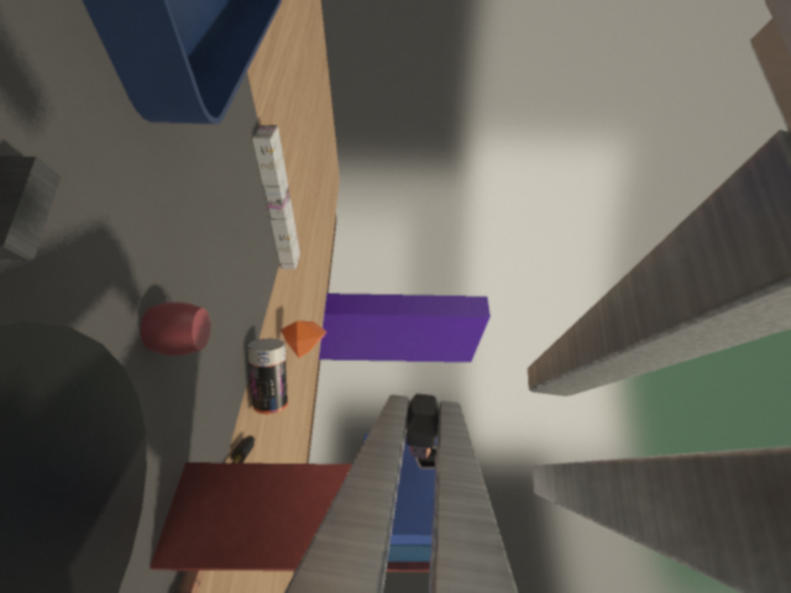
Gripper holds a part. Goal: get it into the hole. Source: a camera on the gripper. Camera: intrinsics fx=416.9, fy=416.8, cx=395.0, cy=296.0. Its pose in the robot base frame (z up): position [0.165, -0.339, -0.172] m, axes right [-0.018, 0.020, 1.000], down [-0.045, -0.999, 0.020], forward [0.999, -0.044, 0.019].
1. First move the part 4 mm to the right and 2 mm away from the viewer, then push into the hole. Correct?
Not yet. Tilt the part's tail end 2.1° to the right and 3.9° toward the viewer, pivoting on its tip. Turn it 7.8° anticlockwise, as seen from its tail end. Then make that move, and push it straight in.
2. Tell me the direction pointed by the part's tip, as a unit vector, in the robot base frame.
[0.65, -0.76, 0.02]
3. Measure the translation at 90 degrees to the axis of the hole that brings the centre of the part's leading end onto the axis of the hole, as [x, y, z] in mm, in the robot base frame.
[0.6, 0.6, 4.2]
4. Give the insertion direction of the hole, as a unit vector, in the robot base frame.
[0.70, -0.71, 0.00]
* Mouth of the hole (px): (428, 457)
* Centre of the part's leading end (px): (419, 449)
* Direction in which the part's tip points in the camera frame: [-0.01, 0.73, 0.68]
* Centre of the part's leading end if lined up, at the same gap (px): (430, 447)
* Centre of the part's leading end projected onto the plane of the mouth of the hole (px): (418, 459)
